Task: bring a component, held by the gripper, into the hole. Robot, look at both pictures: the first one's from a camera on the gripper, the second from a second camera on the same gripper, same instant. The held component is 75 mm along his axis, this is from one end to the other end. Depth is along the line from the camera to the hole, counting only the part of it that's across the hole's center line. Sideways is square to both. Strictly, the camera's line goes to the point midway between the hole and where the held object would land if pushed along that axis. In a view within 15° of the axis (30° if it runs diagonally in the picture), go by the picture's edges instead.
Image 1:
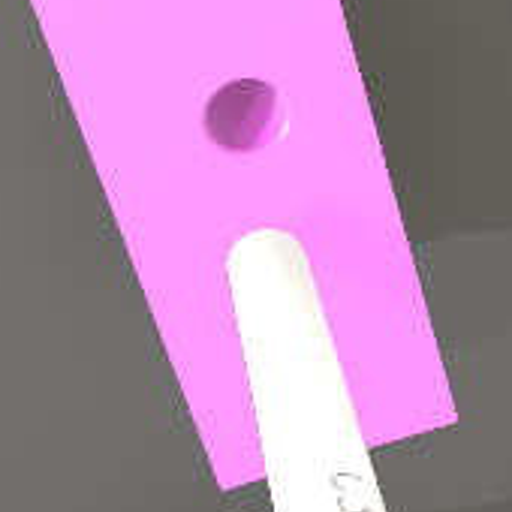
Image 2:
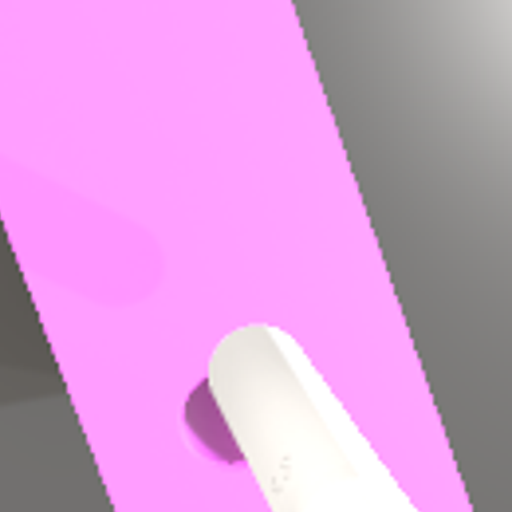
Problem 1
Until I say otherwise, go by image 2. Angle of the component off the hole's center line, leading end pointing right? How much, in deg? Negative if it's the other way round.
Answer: -3.3
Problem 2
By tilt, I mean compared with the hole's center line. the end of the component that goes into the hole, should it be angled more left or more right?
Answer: right
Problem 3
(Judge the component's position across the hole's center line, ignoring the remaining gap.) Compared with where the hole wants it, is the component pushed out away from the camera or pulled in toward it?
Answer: Pulled in
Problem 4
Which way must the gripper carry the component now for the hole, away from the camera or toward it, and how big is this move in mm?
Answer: Away from the camera, 11.1 mm.
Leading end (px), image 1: (265, 259)
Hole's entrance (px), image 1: (246, 117)
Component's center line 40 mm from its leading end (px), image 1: (320, 476)
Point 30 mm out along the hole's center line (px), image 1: (295, 229)
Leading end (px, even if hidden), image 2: (254, 368)
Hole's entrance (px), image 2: (232, 419)
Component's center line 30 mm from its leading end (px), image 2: (333, 499)
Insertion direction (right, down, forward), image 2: [0.00, -0.15, 0.99]
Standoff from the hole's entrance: 16.7 mm
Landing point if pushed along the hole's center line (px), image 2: (231, 314)
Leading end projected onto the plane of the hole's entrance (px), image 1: (242, 196)
